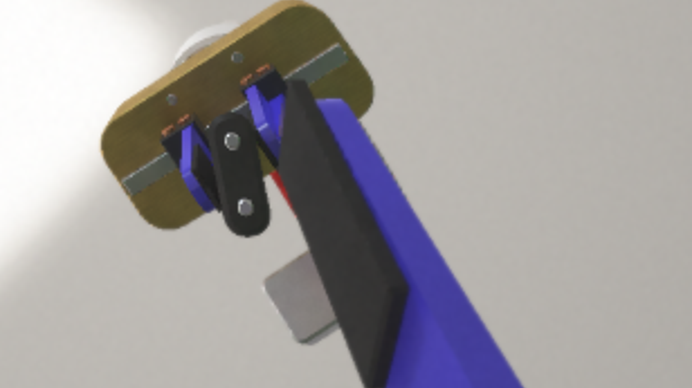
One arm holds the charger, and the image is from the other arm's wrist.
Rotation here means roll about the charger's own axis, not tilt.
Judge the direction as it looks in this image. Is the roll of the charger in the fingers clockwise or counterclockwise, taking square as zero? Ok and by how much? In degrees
Clockwise, 22°
